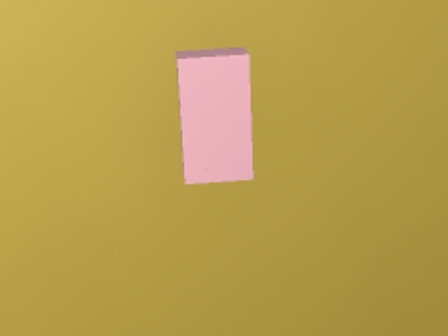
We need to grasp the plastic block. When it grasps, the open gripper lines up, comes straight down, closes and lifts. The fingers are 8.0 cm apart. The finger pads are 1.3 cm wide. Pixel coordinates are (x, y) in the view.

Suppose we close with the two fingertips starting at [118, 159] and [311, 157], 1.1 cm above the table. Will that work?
Yes.
